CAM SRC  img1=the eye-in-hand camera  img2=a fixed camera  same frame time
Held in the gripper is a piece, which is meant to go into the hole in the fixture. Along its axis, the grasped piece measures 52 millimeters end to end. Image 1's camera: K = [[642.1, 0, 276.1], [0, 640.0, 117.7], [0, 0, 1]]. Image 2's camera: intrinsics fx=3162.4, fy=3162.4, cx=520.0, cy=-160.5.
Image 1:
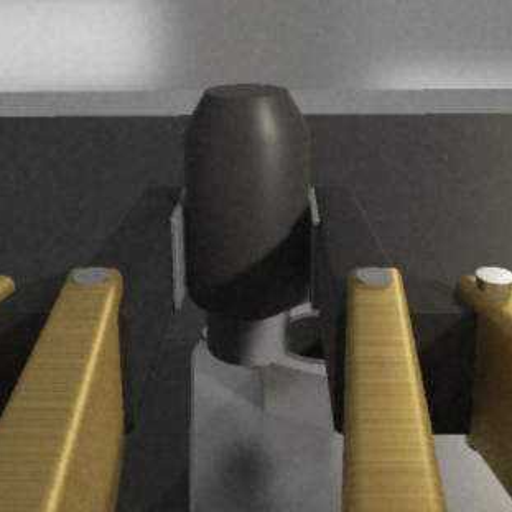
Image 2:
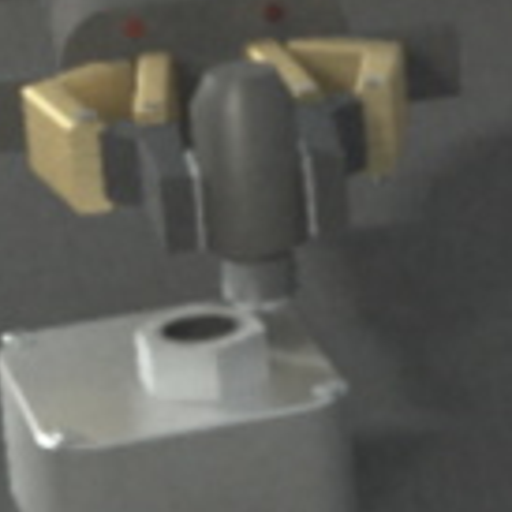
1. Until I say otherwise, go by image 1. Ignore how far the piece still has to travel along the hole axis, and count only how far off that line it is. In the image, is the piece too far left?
Yes
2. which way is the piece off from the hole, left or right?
left
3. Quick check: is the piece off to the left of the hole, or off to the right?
It's off to the left.
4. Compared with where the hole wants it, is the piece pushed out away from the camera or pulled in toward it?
Pulled in
